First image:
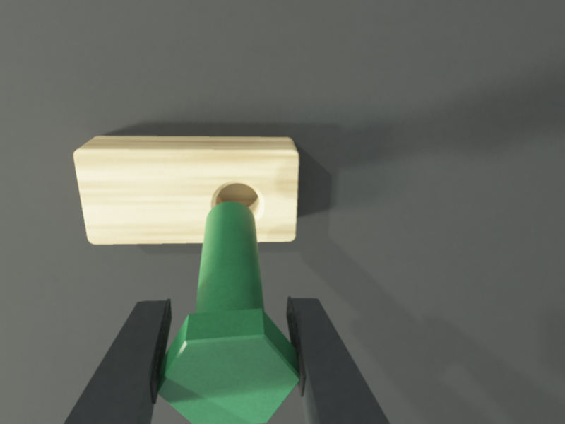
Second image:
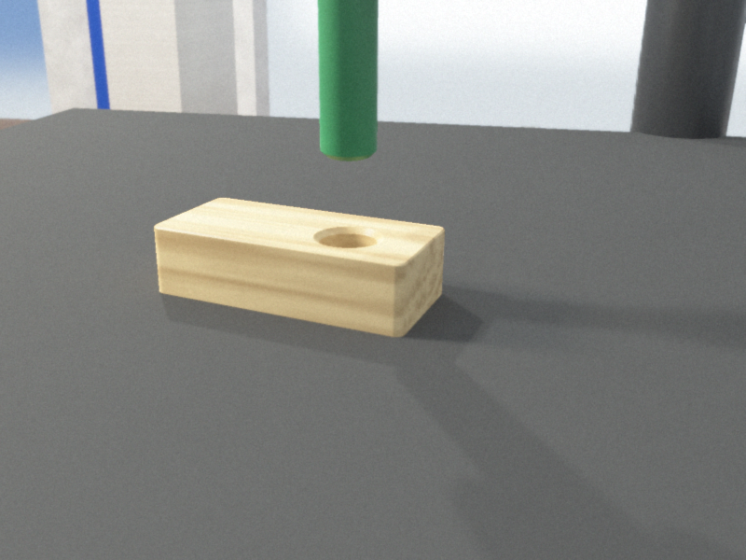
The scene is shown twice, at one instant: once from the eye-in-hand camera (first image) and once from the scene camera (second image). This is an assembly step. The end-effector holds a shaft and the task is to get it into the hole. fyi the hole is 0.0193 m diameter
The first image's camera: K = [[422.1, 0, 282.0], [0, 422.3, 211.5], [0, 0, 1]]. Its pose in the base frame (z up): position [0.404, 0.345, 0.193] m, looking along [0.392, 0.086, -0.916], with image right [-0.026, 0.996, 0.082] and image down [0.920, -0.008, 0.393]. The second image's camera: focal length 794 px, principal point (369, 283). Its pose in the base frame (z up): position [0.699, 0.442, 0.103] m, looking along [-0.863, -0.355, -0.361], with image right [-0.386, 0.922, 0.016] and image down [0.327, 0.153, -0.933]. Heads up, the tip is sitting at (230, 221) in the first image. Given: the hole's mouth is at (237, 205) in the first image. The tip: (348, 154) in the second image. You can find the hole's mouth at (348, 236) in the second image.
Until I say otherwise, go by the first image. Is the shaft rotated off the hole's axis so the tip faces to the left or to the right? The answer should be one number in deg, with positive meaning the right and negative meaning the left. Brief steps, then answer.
Tip at (230, 221)
50 mm back along its center line: (230, 312)
If it were straight, that would be at (224, 300)
The difference has a component of 5.9 px to the right
At about 3.82 px/mm, that's 5.9 / 3.82 = 1.5 mm
Its rear end leans asin(1.5 / 50) = 2° that way, so its tip points to the left
=> -2

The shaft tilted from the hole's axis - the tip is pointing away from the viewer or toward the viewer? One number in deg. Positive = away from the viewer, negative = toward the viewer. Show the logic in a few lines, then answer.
If it were straight, the shaft would be seen about 24° from end-on
It's seen about 29° from end-on
Its rear end leans 29 - 24 = 5° away from the viewer, so its tip points toward the viewer
=> -5

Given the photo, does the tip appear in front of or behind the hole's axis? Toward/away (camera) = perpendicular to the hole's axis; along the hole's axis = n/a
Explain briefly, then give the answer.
The first image: tip at (230, 221), hole at (237, 205)
The second image: tip at (348, 154), hole at (348, 236)
Let g be the gap along the axis, d the offset away from the first image's camera, and s the offset to the right in the first image
s ≈ -2.5 mm
In the first image it looks 5.8 mm out along the axis: 0.38 g + 0.93 d + 0.02 s = 5.8
In the second image it looks 26.3 mm out along the axis: 0.95 g - 0.27 d - 0.14 s = 26.3
Solving: g = 26.1 mm, d = -4.4 mm
=> In front

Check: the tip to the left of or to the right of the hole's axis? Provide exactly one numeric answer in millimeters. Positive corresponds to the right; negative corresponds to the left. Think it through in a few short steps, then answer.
Tip at (230, 221), hole at (237, 205)
Gap along the axis ≈ 26.0 mm
Pushed straight in, it lands at (232, 196)
Its miss has a component of 5.8 px to the left
Scale that way ≈ 2.35 px/mm
Offset = 5.8 / 2.35 = 2.5 mm
=> -2.5
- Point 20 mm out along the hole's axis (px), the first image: (237, 225)
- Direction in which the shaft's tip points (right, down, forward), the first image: [-0.10, -0.46, 0.88]
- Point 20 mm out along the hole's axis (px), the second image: (349, 176)
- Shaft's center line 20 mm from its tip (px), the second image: (348, 91)
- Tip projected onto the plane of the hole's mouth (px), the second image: (348, 232)

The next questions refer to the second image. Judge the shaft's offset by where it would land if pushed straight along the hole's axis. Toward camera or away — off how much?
5.0 mm away from the camera.

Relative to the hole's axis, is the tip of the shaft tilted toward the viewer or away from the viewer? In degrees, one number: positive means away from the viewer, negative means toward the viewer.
5

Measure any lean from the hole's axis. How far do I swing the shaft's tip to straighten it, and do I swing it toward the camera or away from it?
5°, toward the camera
